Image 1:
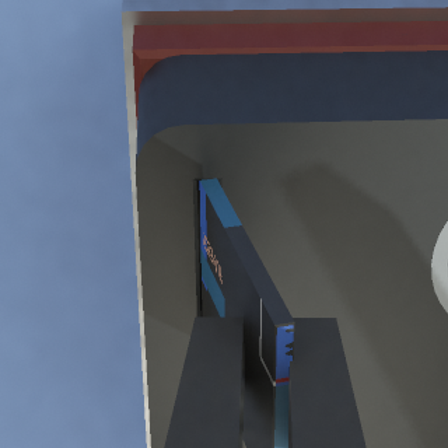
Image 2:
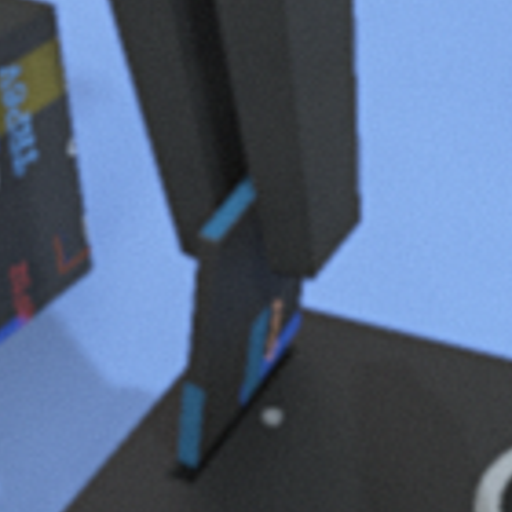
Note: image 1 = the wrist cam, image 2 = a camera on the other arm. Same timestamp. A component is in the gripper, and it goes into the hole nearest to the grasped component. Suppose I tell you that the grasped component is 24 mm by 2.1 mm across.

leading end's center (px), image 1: (209,264)
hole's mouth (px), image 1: (209,270)
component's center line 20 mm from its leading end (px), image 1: (251,354)
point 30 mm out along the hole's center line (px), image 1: (219,405)
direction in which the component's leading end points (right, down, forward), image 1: [-0.30, -0.54, 0.79]
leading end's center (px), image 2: (240,391)
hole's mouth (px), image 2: (235,407)
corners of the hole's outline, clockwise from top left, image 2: (275,341), (295,347), (190,480), (169,474)
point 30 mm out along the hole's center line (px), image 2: (213,172)
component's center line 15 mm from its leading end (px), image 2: (252,293)
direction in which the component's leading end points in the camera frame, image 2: [-0.07, 0.74, 0.66]
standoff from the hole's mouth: 1.1 mm
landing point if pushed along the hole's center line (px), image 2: (241,399)
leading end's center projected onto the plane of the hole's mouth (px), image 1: (208,260)
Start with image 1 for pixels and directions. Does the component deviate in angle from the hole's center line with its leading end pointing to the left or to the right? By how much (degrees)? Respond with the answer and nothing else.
left, 11.6°
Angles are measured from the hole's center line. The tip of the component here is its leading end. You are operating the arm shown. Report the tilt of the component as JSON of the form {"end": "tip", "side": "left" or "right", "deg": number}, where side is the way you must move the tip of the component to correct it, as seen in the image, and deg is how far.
{"end": "tip", "side": "right", "deg": 11.6}
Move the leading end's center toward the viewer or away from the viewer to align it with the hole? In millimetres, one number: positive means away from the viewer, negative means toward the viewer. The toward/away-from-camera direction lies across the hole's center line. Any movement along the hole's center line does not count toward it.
1.5
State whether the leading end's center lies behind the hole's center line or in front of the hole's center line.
in front
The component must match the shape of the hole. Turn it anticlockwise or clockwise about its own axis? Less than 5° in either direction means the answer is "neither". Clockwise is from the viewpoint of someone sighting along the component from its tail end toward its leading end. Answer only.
neither
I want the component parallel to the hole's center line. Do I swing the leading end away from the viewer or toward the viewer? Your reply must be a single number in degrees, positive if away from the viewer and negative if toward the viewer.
4.2
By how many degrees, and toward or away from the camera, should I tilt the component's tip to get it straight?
4.2 degrees, away from the camera.
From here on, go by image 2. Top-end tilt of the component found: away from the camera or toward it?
The top end is tilted 9.2° toward the camera.
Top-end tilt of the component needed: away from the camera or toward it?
The top end needs tilting 9.2° away from the camera.
